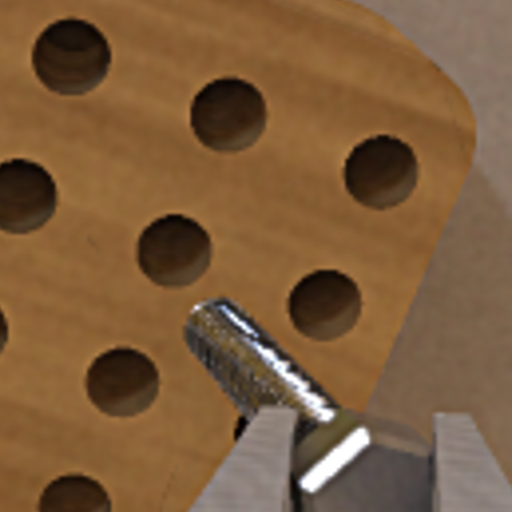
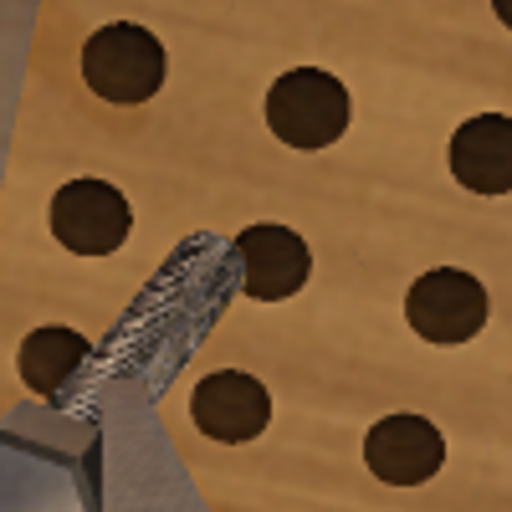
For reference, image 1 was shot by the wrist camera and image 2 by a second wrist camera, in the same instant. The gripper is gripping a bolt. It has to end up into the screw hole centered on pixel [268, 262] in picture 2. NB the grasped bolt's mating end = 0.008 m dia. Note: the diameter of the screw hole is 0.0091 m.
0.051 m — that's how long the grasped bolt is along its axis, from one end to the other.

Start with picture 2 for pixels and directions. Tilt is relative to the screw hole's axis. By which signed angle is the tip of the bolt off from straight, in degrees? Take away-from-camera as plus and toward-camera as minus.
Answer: -4°

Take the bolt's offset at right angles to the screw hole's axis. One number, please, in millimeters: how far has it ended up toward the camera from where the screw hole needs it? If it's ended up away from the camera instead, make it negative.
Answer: +3.7 mm

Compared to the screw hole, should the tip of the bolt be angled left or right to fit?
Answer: Left.

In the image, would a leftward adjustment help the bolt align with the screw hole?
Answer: No

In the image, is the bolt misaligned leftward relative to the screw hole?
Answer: Yes

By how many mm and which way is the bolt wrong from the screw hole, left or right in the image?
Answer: 5.8 mm left
